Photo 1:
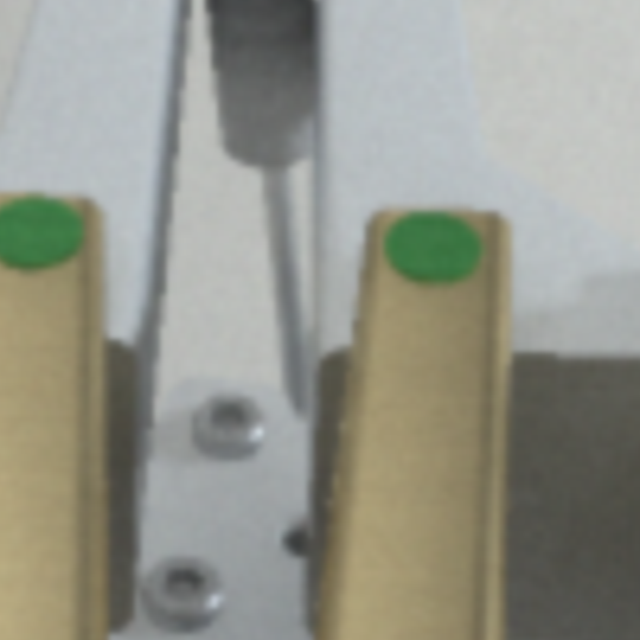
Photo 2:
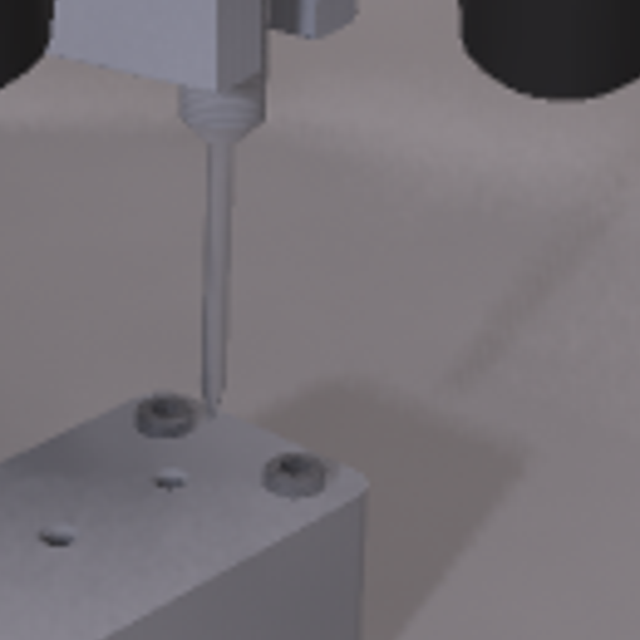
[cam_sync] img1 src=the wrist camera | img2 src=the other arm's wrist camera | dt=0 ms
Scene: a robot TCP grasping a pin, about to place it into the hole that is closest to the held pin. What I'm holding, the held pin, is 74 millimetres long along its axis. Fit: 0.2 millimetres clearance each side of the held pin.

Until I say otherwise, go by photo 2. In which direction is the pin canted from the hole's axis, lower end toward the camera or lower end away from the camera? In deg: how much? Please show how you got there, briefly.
Lower end at [211, 421]
20 mm back along its center line: [219, 192]
If it were straight, that would be at [213, 202]
The difference has a component of 11.5 px away from the camera
At about 4.92 px/mm, that's 11.5 / 4.92 = 2.3 mm
Its upper end leans asin(2.3 / 20) = 7° that way, so its lower end points toward the camera
Answer: toward, 7°
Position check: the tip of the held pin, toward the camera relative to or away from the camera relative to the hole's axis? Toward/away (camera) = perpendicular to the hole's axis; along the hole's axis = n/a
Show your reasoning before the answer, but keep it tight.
Photo 2: lower end at [211, 421], hole at [170, 478]
Photo 1: lower end at [301, 419], hole at [300, 536]
Let g be the gap along the axis, d the offset away from photo 2's camera, and s the offset to the right in photo 2
s ≈ 3.6 mm
In photo 2 it looks 4.9 mm out along the axis: 0.87 g + 0.49 d = 4.9
In photo 1 it looks -0.3 mm across the axis (right is positive): -0.82 d - 0.58 s = -0.3
Solving: g = 6.9 mm, d = -2.2 mm
Answer: toward
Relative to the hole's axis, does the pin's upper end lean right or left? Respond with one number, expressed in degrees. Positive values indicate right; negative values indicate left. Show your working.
Lower end at [211, 421]
20 mm back along its center line: [219, 192]
If it were straight, that would be at [213, 202]
The difference has a component of 5.9 px right
At about 12.29 px/mm, that's 5.9 / 12.29 = 0.5 mm
Its upper end leans asin(0.5 / 20) = 1° that way, so its lower end points left
Answer: 1
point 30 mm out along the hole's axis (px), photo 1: [318, 200]
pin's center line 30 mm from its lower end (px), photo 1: [268, 89]
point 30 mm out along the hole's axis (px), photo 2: [170, 154]
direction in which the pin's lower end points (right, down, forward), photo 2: [-0.05, 0.90, 0.44]
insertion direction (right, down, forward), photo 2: [-0.03, 0.84, 0.54]
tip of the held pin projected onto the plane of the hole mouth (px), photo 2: [211, 490]
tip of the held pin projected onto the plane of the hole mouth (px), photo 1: [297, 490]
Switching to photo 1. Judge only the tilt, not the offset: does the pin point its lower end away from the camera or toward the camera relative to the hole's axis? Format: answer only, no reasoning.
away
